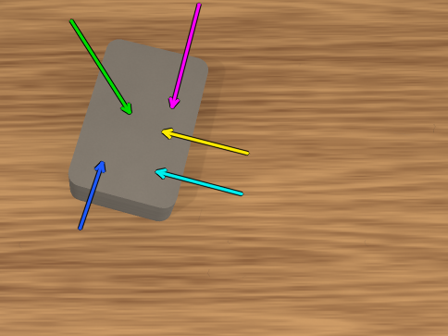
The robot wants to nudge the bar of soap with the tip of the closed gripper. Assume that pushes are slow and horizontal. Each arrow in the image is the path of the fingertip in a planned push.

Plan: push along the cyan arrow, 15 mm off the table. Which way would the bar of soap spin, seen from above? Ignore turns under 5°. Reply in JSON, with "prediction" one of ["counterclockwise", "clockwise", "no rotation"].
{"prediction": "clockwise"}
